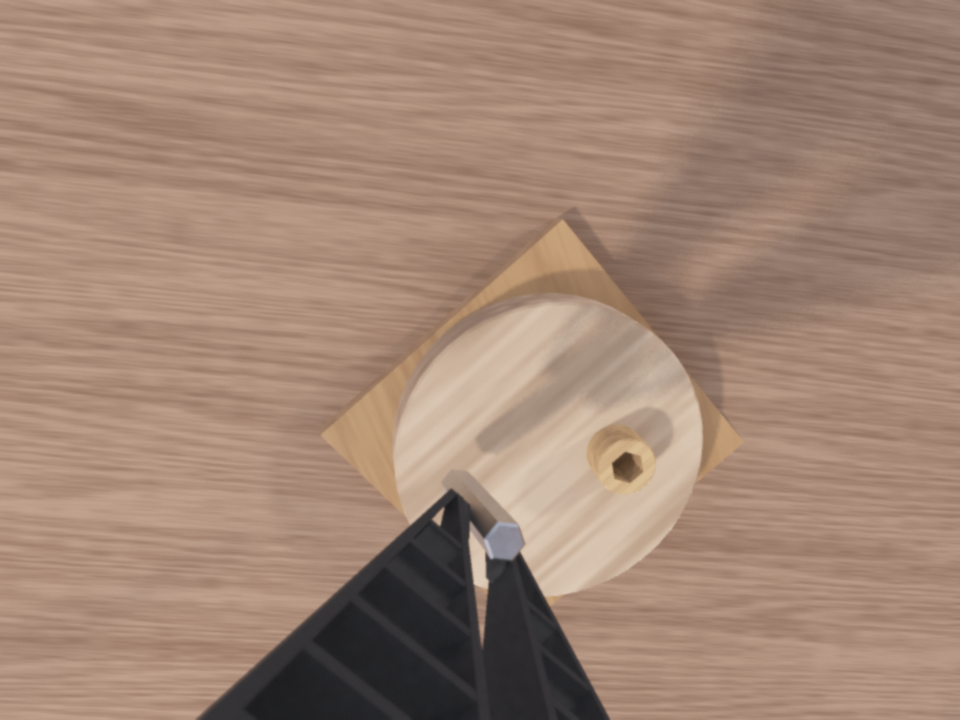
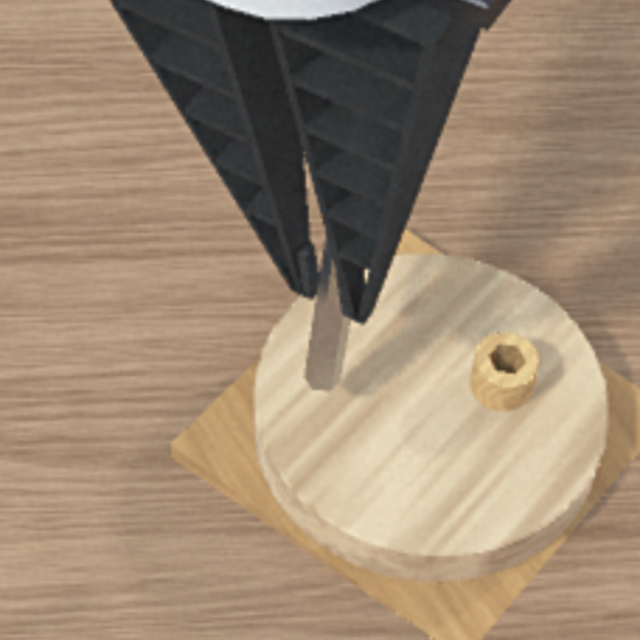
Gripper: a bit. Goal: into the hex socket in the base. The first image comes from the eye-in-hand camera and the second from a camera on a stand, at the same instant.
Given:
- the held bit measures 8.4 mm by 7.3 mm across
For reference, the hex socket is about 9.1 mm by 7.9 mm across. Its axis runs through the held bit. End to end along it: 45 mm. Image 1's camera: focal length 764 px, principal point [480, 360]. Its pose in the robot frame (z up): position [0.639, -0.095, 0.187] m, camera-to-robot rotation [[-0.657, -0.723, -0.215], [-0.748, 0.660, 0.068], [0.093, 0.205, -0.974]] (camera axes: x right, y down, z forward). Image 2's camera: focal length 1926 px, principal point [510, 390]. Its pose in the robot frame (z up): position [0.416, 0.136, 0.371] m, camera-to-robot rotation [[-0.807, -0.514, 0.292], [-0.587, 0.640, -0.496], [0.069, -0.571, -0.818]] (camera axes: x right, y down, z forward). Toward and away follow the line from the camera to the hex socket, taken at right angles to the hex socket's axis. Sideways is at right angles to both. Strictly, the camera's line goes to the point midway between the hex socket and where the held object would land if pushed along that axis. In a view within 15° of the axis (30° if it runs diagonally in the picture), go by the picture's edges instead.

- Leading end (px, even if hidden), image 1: [456, 483]
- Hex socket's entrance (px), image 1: [627, 467]
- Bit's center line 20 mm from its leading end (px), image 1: [475, 506]
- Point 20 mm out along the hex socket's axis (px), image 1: [655, 501]
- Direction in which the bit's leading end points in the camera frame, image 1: [-0.23, -0.09, 0.97]
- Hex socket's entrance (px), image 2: [507, 358]
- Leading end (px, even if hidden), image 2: [321, 380]
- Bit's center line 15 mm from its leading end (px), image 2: [329, 334]
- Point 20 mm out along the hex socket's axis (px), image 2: [518, 310]
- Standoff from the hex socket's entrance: 2 mm
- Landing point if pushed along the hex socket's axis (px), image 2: [321, 384]
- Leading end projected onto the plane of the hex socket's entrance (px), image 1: [455, 480]
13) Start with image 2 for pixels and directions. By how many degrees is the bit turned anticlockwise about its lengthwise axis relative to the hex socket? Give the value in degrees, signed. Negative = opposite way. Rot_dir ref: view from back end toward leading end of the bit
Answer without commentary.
6.1
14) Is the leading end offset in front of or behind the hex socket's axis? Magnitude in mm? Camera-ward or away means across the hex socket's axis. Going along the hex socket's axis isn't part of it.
15 mm in front
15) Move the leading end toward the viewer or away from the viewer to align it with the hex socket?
Away
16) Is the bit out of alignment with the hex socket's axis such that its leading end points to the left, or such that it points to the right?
Left
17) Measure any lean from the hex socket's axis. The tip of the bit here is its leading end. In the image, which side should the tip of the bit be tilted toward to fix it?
Right
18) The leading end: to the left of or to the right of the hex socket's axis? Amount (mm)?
42 mm left
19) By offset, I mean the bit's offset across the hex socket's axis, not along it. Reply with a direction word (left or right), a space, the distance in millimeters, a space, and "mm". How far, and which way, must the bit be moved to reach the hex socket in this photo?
right 42 mm
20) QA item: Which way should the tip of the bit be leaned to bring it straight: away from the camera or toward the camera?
The tip should be leaned 11.0° away from the camera.
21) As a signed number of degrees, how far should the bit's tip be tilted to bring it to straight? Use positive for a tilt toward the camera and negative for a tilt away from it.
-11.0°
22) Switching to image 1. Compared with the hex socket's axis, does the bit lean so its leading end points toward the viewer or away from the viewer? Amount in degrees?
6.1° away
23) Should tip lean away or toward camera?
toward
